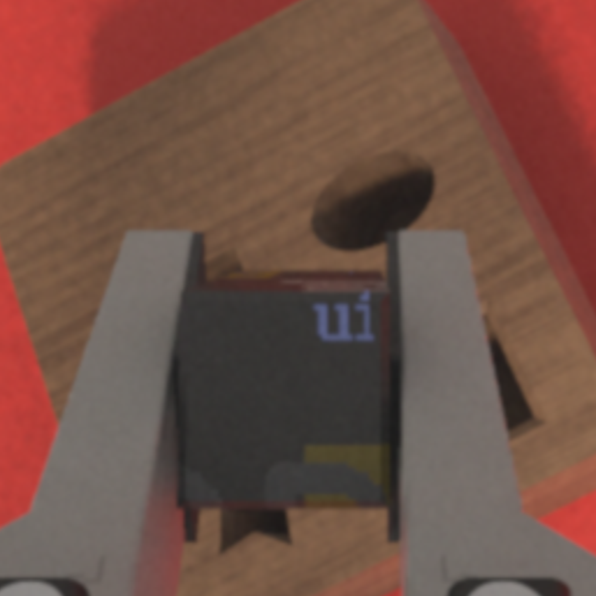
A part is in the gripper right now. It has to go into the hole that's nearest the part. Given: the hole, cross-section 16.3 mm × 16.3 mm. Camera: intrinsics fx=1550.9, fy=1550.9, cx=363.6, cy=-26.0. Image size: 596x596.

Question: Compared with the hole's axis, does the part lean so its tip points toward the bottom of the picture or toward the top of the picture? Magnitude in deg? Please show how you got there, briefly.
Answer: Tip at [311, 341]
50 mm back along its center line: [287, 392]
If it were straight, that would be at [88, 245]
The difference has a component of 149.7 px toward the bottom of the picture
At about 14.21 px/mm, that's 149.7 / 14.21 = 10.5 mm
Its back end leans asin(10.5 / 50) = 12° that way, so its tip points toward the top of the picture
Answer: up, 12°
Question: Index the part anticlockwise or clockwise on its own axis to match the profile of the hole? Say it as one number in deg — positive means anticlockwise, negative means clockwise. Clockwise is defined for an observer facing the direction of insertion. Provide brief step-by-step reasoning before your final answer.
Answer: Across its tip, its midline runs from [247, 341] to [374, 341]
Matched to the hole, that would run from [253, 369] to [368, 313]
So it's rolled about 26° clockwise
Answer: 26
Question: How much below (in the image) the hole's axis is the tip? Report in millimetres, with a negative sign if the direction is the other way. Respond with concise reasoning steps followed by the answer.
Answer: Tip at [311, 341], hole at [457, 388]
Gap along the axis ≈ 68.1 mm
Pushed straight in, it lands at [468, 409]
Its miss has a component of 20.6 px toward the bottom of the picture
Scale that way ≈ 7.31 px/mm
Offset = 20.6 / 7.31 = 2.8 mm
Answer: 2.8
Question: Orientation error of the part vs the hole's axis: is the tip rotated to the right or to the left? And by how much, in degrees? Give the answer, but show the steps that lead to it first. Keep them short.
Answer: Tip at [311, 341]
50 mm back along its center line: [287, 392]
If it were straight, that would be at [88, 245]
The difference has a component of 187.1 px to the right
At about 12.99 px/mm, that's 187.1 / 12.99 = 14.4 mm
Its back end leans asin(14.4 / 50) = 17° that way, so its tip points to the left
Answer: left, 17°
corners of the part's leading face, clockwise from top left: [248, 276], [374, 276], [374, 406], [247, 406]
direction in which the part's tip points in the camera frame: [0.00, 0.16, 0.99]
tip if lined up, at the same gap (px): [296, 314]
